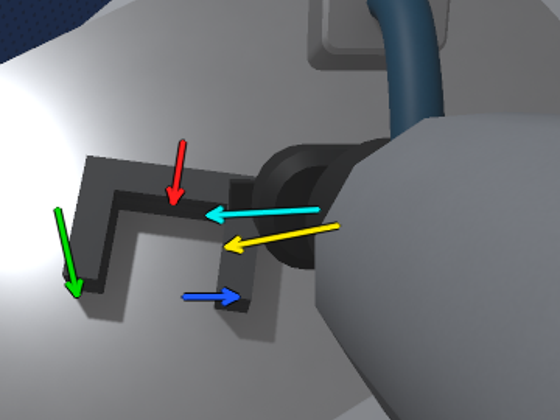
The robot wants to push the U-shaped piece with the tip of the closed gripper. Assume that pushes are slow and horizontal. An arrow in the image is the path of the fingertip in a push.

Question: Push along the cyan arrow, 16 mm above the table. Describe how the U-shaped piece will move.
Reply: It slides along with almost no turn.
